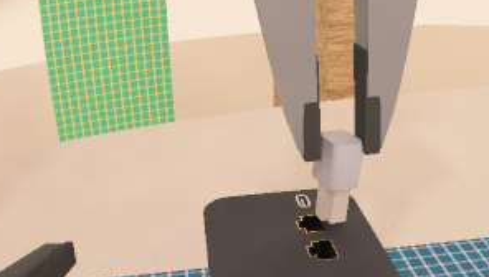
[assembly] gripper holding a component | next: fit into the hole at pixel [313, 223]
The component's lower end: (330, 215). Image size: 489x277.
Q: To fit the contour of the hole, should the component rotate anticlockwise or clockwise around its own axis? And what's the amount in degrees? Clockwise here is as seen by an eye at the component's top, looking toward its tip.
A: Clockwise, 16°
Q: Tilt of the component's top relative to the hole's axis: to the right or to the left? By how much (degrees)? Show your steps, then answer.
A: Tip at (330, 215)
30 mm back along its center line: (339, 143)
If it were straight, that would be at (333, 143)
The difference has a component of 6.2 px to the right
At about 2.77 px/mm, that's 6.2 / 2.77 = 2.2 mm
Its top leans asin(2.2 / 30) = 4° that way, so its tip points to the left
Final answer: Right, 4°
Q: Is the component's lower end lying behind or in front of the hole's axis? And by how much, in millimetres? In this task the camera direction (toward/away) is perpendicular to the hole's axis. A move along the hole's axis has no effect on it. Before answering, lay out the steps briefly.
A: Tip at (330, 215), hole at (313, 223)
Gap along the axis ≈ 1.9 mm
Pushed straight in, it lands at (330, 220)
Its miss has a component of 3.9 px away from the viewer
Scale that way ≈ 1.3 px/mm
Offset = 3.9 / 1.3 = 3.0 mm
Final answer: Behind, 3.0 mm
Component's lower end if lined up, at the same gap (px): (313, 219)
